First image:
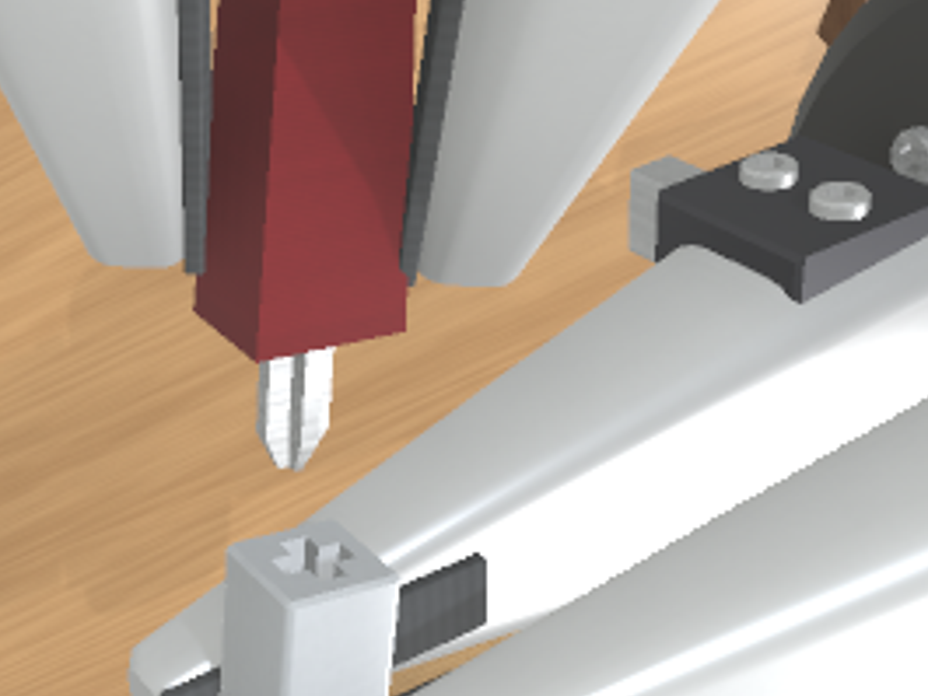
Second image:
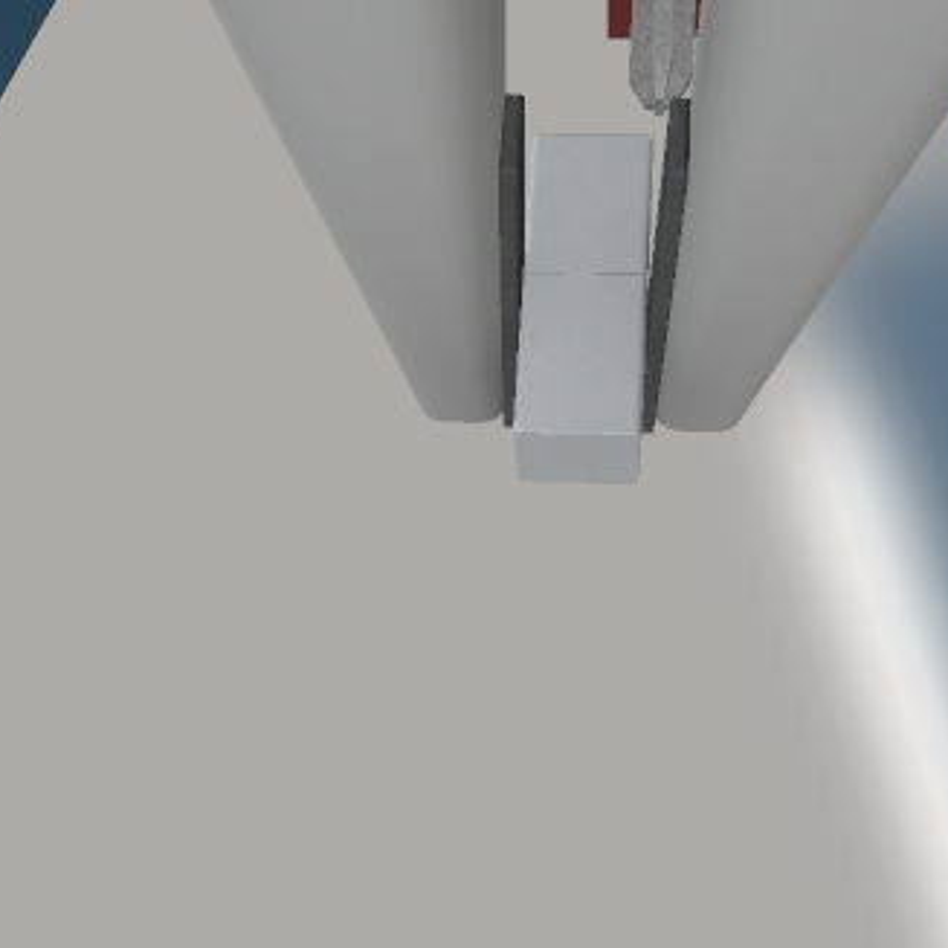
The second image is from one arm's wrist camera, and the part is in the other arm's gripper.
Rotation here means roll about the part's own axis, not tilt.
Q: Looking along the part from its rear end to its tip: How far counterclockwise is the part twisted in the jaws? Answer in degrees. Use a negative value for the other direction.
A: 31.4
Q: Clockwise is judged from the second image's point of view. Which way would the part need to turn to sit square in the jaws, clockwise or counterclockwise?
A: counterclockwise
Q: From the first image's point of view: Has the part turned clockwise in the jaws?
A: no
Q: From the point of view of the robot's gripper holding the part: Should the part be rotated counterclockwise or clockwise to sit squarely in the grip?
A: clockwise
